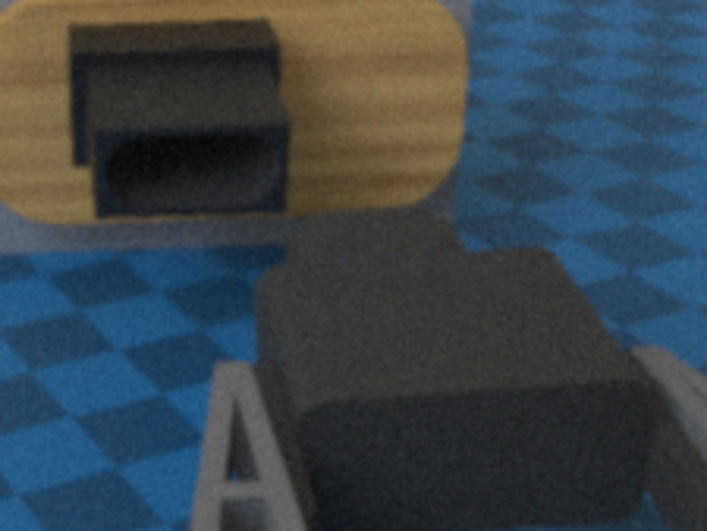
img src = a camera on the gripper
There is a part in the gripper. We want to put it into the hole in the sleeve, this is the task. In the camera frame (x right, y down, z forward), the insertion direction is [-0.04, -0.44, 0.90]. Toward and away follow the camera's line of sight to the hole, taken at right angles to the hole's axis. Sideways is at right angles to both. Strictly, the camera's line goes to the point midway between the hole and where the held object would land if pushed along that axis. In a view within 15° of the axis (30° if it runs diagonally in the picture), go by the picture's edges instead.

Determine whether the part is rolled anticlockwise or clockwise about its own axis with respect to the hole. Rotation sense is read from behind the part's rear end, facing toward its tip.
anticlockwise
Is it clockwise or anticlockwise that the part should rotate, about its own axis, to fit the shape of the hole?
clockwise
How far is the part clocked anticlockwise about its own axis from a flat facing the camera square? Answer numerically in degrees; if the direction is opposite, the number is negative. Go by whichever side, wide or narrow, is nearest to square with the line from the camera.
-23
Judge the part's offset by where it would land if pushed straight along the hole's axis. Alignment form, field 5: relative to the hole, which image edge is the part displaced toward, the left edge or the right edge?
Right edge
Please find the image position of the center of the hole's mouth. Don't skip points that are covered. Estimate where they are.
[191, 171]
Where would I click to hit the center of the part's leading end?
[364, 231]
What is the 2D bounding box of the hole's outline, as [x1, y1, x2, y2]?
[106, 133, 277, 209]
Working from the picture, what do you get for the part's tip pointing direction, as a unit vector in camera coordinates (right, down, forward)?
[-0.04, -0.44, 0.90]
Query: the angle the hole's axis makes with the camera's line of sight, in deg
24
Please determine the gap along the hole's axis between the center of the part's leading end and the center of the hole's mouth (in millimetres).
20.9
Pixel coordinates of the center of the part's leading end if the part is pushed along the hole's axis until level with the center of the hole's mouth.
[329, 157]
